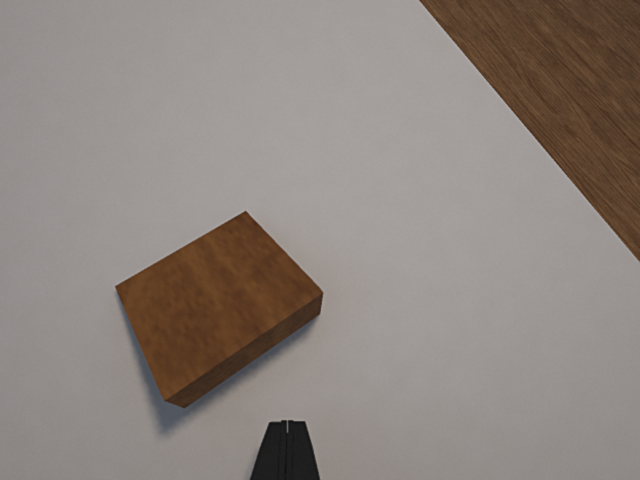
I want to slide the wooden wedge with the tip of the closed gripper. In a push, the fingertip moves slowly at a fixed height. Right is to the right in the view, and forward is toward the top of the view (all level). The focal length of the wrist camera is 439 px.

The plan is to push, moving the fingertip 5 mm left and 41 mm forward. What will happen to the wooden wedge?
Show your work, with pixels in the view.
The push goes from [287, 428] to [277, 296].
In the view, it goes mostly up.
The center of mass is at [224, 309]. Projected to the push's height, it's at [221, 302].
The push's line passes right of the center of mass.
Pushing up, right of the center of mass, turns it counterclockwise.
Answer: It slides, and turns counterclockwise by about 20° (seen from above).
